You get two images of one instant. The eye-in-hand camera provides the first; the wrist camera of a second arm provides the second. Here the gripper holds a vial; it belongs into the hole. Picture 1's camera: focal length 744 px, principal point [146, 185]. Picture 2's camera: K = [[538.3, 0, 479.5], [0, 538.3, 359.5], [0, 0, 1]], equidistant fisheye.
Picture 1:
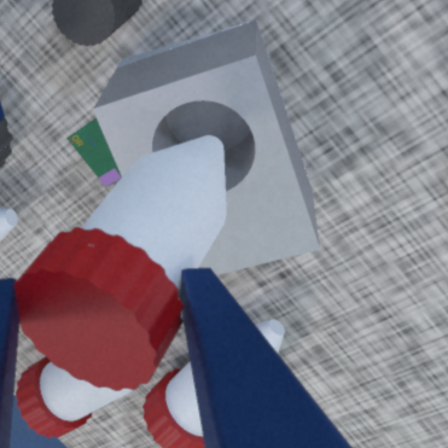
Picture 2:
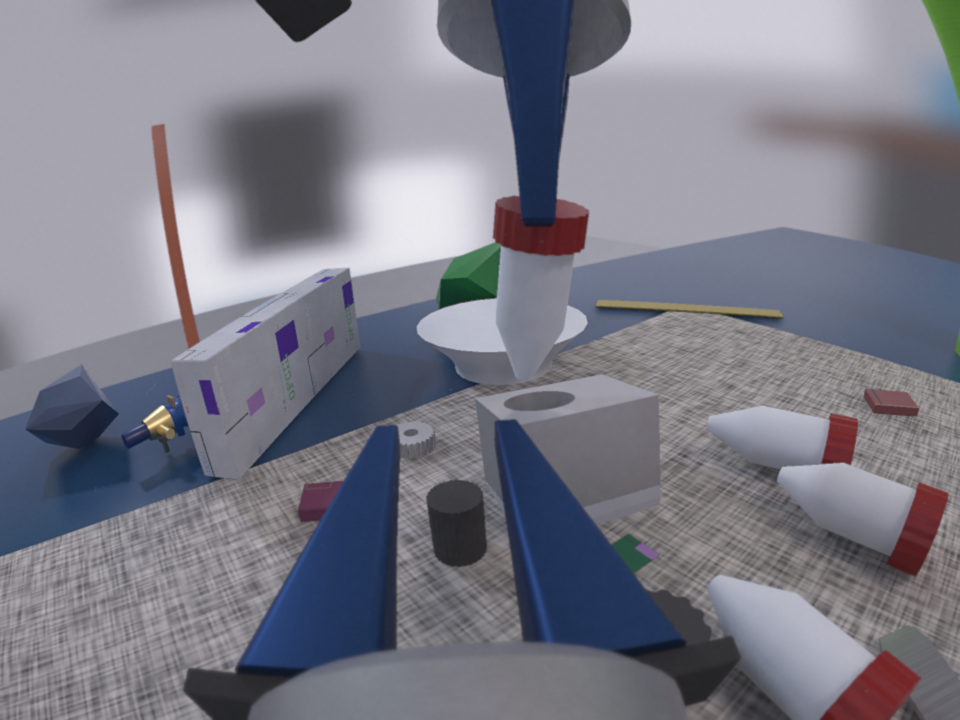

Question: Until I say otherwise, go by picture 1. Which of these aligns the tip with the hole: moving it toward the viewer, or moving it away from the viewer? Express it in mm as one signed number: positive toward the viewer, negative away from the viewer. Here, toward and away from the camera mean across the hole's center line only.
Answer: -5.7
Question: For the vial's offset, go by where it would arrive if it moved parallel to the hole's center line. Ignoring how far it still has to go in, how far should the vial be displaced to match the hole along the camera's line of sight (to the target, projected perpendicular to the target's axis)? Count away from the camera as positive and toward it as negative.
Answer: +5.7 mm
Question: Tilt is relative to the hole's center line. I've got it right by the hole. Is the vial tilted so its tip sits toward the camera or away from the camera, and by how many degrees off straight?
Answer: Tip toward the camera, 14.3°
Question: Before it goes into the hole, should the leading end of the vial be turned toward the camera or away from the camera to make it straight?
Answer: away
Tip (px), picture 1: [211, 146]
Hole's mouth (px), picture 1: [203, 149]
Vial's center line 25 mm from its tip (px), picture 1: [173, 200]
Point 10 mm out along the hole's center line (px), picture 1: [200, 164]
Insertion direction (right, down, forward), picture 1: [0.14, -0.44, 0.89]
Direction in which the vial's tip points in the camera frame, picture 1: [0.43, -0.57, 0.70]
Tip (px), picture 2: [523, 376]
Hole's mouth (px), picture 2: [539, 400]
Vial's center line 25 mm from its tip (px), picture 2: [530, 320]
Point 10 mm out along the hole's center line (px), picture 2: [536, 376]
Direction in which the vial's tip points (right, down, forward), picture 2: [-0.06, 0.87, 0.49]
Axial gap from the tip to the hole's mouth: 10.0 mm
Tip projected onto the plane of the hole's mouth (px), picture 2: [526, 399]
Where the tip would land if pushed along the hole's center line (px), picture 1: [213, 132]
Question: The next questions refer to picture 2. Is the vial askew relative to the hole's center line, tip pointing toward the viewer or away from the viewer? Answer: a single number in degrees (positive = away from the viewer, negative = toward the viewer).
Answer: 18.8
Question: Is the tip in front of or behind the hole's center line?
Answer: Behind
